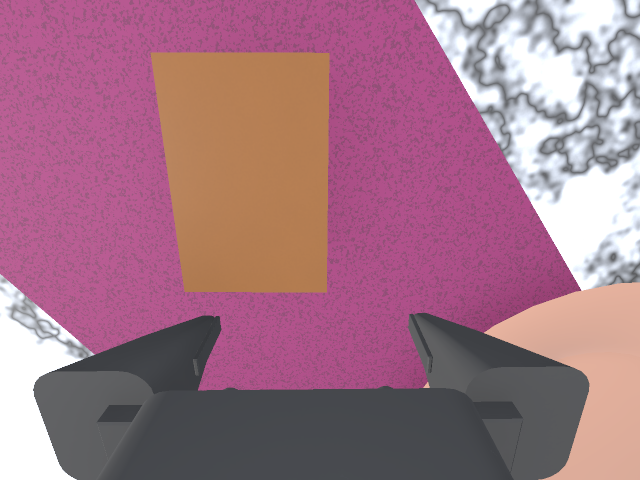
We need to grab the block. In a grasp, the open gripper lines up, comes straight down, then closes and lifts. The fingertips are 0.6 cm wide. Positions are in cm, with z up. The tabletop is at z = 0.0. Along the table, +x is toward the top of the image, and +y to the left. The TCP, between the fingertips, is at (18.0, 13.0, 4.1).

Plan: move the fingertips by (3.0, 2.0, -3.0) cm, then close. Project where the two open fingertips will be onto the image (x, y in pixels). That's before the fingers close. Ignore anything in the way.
(187, 224) and (351, 222)

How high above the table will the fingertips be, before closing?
1.1 cm

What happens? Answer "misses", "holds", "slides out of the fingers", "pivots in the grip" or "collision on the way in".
holds

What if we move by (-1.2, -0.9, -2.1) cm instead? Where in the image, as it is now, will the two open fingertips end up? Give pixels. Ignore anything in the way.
(257, 319) and (416, 317)

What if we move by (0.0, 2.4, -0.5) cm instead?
(162, 316) and (343, 314)

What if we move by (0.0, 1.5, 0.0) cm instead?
(182, 322) and (369, 320)
